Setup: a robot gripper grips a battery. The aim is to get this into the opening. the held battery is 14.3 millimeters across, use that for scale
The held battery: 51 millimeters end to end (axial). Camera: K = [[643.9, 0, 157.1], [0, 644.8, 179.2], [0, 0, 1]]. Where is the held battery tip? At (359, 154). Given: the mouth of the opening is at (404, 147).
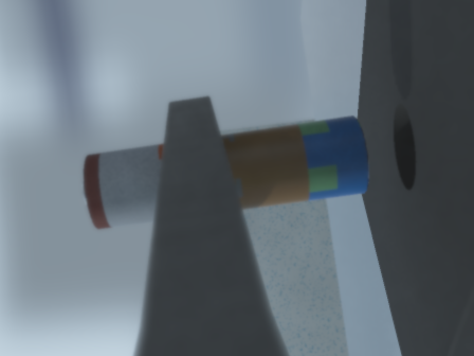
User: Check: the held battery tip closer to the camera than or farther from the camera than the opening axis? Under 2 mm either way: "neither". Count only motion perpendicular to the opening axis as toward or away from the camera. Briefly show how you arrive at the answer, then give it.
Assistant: Tip at (359, 154), opening at (404, 147)
Gap along the axis ≈ 7.8 mm
Pushed straight in, it lands at (404, 149)
Its miss has a component of 0.0 px farther from the camera
Scale that way ≈ 1.32 px/mm
Offset = 0.0 / 1.32 = 0.0 mm
So: neither
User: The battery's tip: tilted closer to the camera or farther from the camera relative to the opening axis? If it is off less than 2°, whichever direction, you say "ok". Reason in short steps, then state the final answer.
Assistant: If it were straight, the battery would be seen about 81° from end-on
It's seen about 78° from end-on
Its tail end leans 81 - 78 = 3° closer to the camera, so its tip points farther from the camera
So: farther
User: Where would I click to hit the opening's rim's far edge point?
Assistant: (394, 148)
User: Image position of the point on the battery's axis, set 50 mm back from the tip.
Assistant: (91, 192)
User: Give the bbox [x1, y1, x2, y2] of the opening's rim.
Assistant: [393, 103, 416, 190]
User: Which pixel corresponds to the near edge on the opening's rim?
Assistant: (415, 145)
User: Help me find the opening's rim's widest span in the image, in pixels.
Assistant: 87 px
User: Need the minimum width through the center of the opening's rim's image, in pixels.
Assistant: 21 px
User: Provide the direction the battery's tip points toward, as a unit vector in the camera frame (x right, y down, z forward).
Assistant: [0.99, -0.14, -0.10]
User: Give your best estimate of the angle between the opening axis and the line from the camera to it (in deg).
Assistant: 77°
